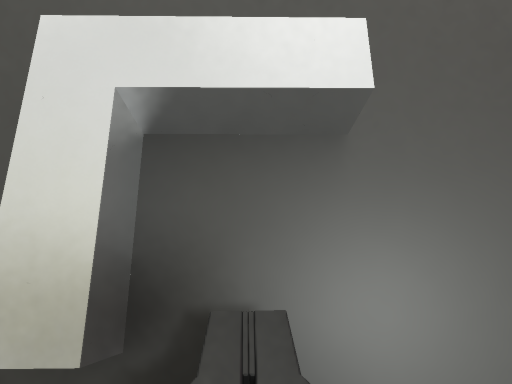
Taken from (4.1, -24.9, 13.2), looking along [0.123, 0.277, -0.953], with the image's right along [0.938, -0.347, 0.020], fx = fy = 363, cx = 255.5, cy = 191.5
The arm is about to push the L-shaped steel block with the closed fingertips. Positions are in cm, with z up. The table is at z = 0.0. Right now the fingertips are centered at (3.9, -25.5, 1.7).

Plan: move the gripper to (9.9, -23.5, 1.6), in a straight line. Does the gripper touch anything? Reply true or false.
false
